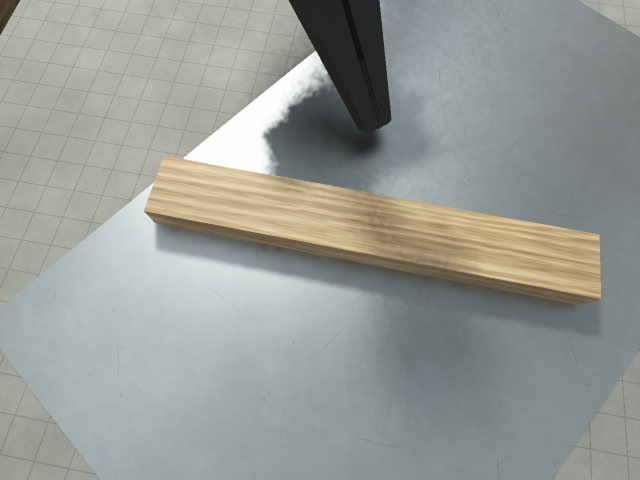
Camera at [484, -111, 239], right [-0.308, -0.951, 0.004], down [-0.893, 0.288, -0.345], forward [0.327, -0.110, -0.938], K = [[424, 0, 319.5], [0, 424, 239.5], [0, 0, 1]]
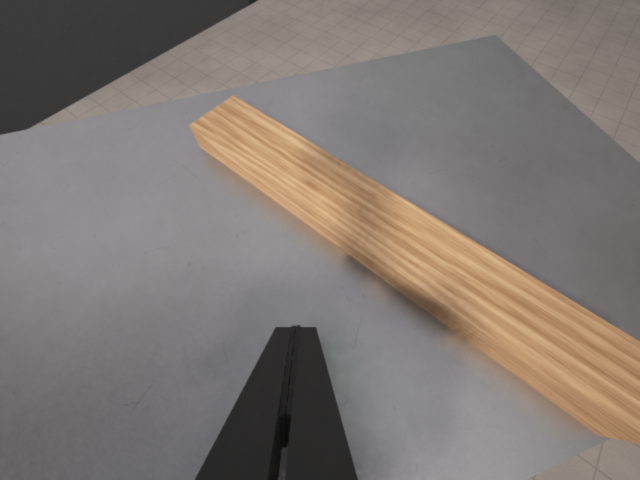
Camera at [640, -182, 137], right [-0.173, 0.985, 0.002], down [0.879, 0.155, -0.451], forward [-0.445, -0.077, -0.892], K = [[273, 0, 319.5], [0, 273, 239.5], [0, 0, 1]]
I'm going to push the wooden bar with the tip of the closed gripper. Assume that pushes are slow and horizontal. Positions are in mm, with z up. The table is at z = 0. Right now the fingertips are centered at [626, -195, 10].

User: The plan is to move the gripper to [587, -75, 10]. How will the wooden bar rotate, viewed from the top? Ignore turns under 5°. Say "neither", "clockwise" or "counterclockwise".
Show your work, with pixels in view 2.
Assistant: The push goes from [296, 338] to [562, 297].
In view 2, it goes mostly right.
The center of mass is at [373, 225].
The push's line passes below the center of mass.
Pushing right, below the center of mass, turns it counterclockwise.
Answer: counterclockwise

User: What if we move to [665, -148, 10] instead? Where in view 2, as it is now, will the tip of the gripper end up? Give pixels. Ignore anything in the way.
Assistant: [399, 469]

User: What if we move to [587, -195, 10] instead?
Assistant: [312, 257]

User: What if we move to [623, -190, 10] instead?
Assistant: [308, 333]
